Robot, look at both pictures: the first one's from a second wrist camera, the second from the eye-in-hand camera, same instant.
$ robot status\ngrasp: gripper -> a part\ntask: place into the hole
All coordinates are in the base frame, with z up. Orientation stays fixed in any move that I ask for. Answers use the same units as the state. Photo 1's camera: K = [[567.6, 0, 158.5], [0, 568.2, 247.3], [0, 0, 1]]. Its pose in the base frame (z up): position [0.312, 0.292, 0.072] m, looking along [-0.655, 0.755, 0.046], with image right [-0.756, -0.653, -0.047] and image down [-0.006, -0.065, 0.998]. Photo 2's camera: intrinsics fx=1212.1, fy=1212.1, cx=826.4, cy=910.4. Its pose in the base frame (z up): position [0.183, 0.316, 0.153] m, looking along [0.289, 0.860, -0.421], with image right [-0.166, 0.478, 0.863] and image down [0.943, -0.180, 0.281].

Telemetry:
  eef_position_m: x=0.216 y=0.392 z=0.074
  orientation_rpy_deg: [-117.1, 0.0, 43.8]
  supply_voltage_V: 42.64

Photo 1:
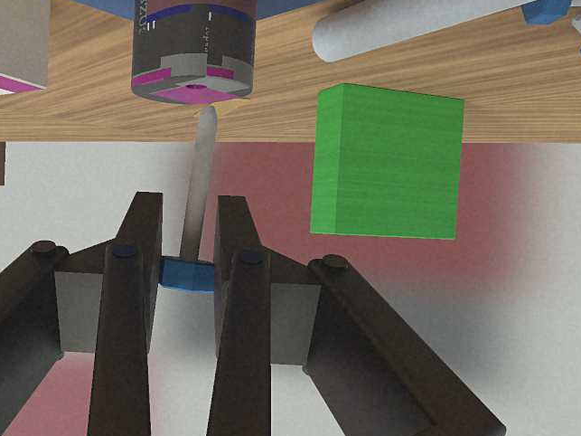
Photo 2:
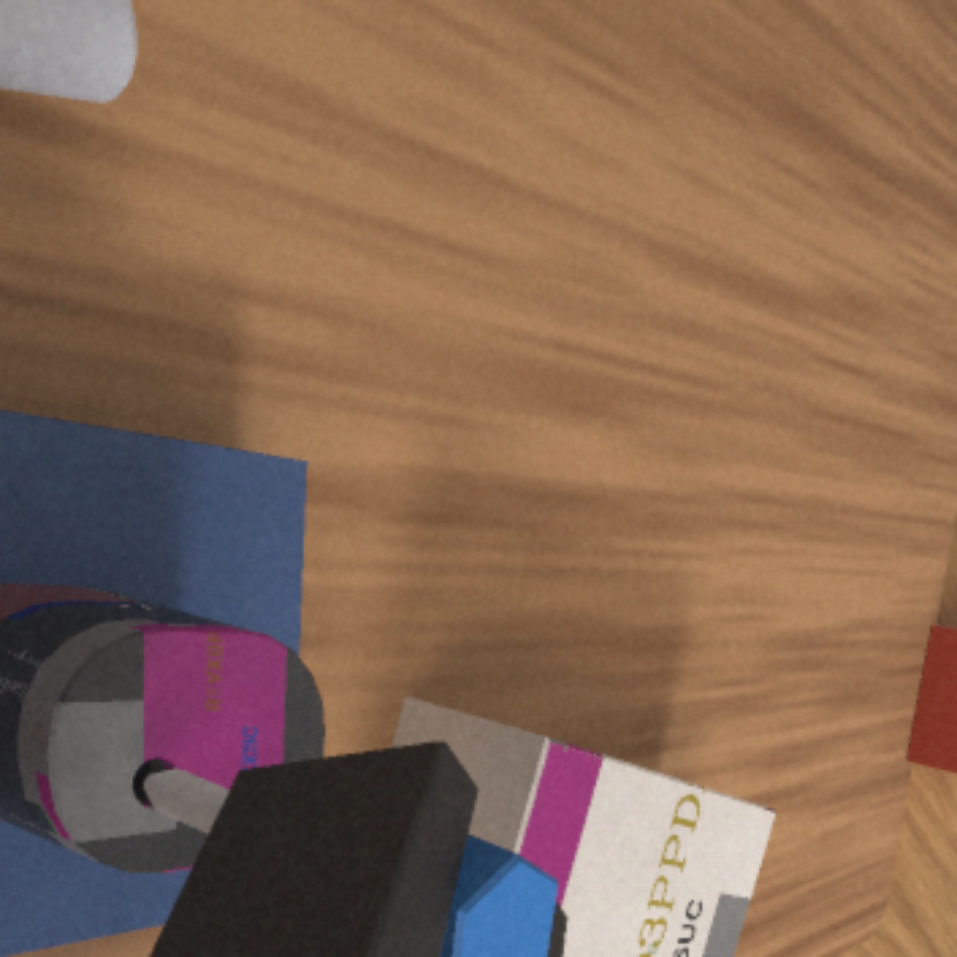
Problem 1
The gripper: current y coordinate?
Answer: 0.392
